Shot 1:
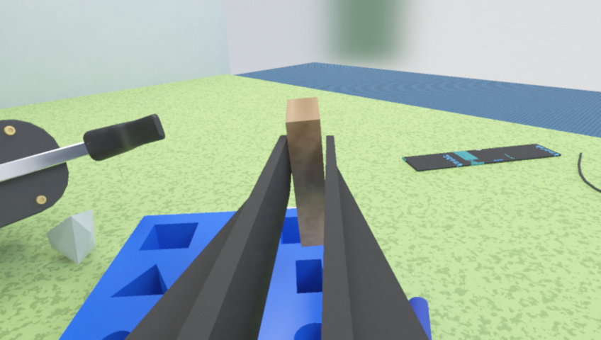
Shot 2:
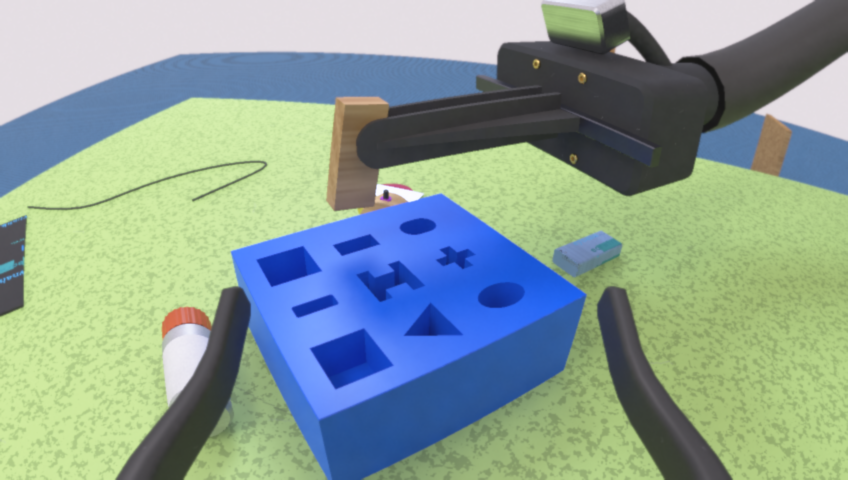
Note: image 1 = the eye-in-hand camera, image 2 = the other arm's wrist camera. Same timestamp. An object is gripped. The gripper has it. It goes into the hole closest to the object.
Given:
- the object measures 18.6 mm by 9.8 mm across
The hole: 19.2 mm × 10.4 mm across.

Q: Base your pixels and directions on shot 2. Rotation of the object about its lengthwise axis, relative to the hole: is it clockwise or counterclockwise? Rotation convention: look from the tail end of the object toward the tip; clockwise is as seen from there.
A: Clockwise
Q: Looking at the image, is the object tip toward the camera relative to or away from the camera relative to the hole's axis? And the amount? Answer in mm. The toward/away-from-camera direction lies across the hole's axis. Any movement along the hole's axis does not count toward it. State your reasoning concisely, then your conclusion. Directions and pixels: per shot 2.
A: Shot 2: tip at x=350, y=203, hole at x=356, y=244
Shot 1: tip at x=314, y=228, hole at x=309, y=275
Let g be the gap along the axis, d the offset away from shot 2's camera, and s the offset to the right in shot 2
s ≈ -1.9 mm
In shot 2 it looks 17.8 mm out along the axis: 0.85 g + 0.53 d = 17.8
In shot 1 it looks 2.4 mm across the axis (right is positive): 0.93 d - 0.37 s = 2.4
Solving: g = 19.8 mm, d = 1.8 mm
=> 1.8 mm away
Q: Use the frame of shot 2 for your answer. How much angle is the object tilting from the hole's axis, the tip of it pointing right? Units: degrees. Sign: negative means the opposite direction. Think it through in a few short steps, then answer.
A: Tip at x=350, y=203
30 mm back along its center line: x=357, y=138
If it were straight, that would be at x=347, y=137
The difference has a component of 10.3 px right
At about 2.48 px/mm, that's 10.3 / 2.48 = 4.2 mm
Its tail end leans asin(4.2 / 30) = 8° that way, so its tip points left
=> -8
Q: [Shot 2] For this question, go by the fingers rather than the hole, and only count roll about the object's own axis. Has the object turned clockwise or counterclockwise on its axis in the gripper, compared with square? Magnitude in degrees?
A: 4° counterclockwise
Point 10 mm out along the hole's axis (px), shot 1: x=309, y=253
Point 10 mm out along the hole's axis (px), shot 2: x=355, y=225
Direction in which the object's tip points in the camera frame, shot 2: [-0.17, 0.84, 0.51]
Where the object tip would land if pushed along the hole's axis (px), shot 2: x=352, y=242
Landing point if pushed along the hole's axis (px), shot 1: x=315, y=273
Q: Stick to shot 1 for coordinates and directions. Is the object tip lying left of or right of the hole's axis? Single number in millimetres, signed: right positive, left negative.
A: +2.4
